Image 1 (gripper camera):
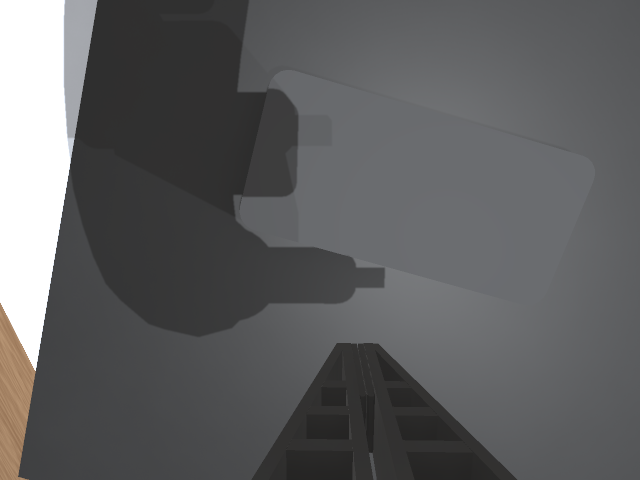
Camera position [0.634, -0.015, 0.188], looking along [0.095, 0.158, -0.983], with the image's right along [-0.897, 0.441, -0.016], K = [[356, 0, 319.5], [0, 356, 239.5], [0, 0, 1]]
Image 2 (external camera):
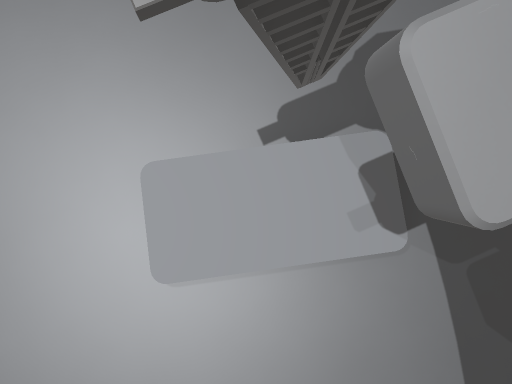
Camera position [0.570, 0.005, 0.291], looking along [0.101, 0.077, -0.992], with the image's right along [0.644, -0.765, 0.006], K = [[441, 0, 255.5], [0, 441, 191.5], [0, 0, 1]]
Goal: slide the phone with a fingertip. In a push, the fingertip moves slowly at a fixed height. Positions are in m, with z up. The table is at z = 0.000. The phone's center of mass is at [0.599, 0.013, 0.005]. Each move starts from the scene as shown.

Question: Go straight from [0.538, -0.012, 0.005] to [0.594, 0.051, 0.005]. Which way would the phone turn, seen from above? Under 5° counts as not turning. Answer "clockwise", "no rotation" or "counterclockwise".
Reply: clockwise

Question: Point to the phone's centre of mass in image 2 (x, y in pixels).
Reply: [272, 206]

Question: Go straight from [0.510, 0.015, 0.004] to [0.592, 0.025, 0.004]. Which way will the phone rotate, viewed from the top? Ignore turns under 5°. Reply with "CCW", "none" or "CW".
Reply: CW

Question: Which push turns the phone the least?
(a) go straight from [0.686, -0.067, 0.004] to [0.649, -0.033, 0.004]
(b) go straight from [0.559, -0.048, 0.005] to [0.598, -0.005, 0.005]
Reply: (a)

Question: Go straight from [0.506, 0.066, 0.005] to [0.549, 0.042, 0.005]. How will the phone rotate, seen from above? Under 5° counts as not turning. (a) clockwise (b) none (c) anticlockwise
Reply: b

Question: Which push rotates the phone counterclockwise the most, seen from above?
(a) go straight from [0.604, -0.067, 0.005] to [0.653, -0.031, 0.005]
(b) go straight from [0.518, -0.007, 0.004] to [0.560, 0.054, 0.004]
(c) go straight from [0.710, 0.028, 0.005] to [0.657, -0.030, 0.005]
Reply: (a)
